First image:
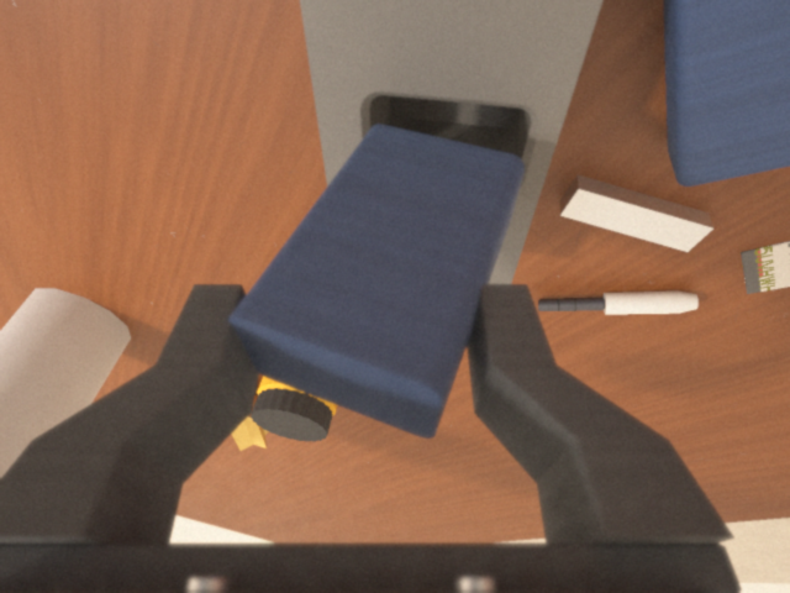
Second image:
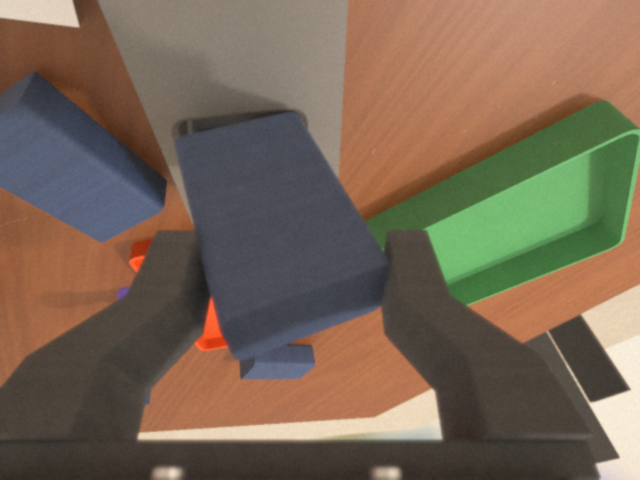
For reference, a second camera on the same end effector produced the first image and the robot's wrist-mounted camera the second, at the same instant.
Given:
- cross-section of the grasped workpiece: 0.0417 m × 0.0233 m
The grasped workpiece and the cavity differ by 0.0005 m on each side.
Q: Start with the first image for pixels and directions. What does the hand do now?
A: Swing the grasped workpiece's rear end 12° right, pivoting on its tip. Shift the grasped workpiece 4 mm closer to the camera. Then push it straight in.
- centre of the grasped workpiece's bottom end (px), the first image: x=441, y=176
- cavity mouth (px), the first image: x=445, y=147
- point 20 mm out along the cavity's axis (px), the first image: x=436, y=194
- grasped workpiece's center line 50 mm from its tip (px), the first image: x=366, y=319
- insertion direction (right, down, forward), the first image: [0.18, -0.78, 0.60]
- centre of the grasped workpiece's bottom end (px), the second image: x=243, y=152
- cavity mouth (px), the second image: x=244, y=147
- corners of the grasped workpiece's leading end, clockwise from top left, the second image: x=170, y=138, x=299, y=109, x=302, y=164, x=191, y=193
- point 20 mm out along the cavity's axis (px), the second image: x=248, y=185
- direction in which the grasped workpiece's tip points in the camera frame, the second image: [-0.37, -0.73, 0.57]
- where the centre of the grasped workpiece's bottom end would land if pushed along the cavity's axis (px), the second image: x=242, y=138
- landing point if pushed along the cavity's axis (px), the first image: x=444, y=159
